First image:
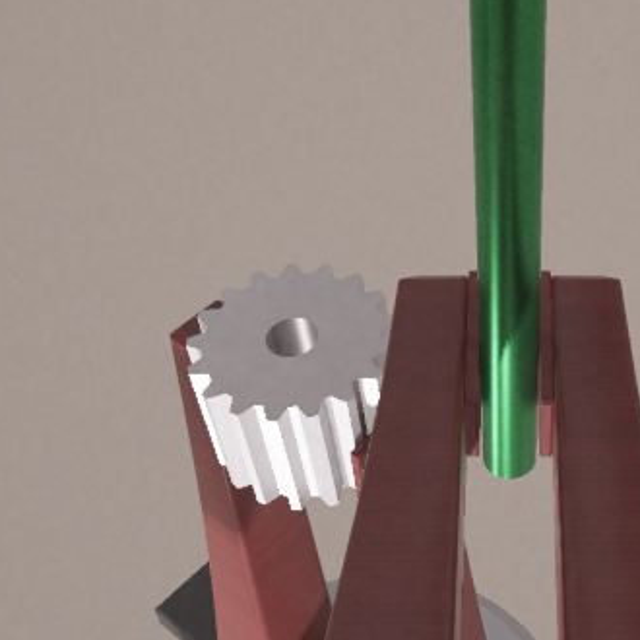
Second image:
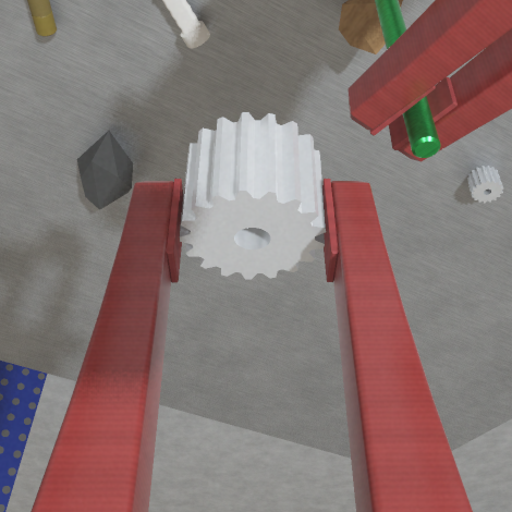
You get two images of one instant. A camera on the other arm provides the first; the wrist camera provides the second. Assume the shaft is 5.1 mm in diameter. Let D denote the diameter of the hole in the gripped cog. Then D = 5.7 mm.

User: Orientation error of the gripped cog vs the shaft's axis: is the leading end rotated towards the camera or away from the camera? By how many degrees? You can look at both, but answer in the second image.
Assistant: Towards, 2°
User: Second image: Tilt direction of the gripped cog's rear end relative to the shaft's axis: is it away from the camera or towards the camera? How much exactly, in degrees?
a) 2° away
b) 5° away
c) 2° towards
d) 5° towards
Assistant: a
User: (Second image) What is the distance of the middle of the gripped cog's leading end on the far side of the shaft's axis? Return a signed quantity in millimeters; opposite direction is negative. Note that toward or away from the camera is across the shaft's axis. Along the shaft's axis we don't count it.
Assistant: -5.8
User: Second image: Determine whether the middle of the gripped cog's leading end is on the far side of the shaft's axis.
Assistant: No
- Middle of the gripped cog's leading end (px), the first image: (291, 337)
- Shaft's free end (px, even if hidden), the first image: (509, 460)
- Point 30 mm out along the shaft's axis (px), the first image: (510, 621)
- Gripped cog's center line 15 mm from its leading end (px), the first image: (311, 420)
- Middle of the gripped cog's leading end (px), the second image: (253, 162)
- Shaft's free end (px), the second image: (426, 149)
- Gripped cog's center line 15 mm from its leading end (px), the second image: (252, 230)
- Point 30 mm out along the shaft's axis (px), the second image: (464, 290)
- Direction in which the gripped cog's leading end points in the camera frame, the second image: [0.00, -0.77, 0.64]
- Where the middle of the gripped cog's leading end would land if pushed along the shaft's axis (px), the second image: (253, 150)
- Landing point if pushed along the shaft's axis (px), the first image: (288, 318)
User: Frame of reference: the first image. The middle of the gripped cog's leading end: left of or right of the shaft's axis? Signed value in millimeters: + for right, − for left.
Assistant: -20.6
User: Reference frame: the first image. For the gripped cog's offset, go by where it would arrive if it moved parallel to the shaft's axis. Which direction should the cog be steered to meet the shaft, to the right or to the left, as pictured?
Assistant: It should be steered to the right.
